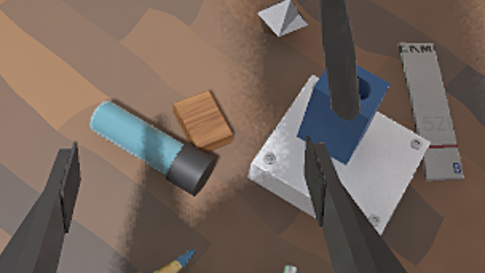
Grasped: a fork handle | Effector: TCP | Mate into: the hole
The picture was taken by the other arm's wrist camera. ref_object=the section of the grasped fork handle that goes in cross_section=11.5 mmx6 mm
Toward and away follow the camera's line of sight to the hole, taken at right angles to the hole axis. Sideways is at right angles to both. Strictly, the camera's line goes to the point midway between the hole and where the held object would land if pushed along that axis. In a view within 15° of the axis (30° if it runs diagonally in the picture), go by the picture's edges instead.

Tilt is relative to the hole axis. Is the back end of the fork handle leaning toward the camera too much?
No

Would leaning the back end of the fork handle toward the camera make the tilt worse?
No

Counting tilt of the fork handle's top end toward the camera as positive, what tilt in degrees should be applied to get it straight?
4.5°

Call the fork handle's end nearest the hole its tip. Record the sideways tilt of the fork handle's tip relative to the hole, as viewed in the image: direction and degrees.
Right, 19.6°

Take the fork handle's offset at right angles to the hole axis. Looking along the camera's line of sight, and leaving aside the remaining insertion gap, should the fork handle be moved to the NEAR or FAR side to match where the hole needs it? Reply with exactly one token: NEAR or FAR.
FAR
